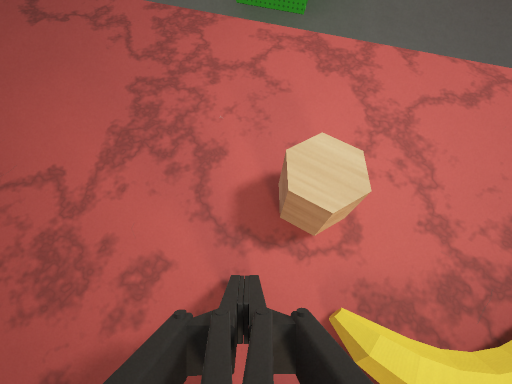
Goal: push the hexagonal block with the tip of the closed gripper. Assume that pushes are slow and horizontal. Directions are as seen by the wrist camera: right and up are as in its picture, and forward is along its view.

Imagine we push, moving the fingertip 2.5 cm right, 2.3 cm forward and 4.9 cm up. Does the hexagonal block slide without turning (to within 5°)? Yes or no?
No

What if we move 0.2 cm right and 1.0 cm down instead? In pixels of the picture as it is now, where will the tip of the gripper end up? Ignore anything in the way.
(247, 306)
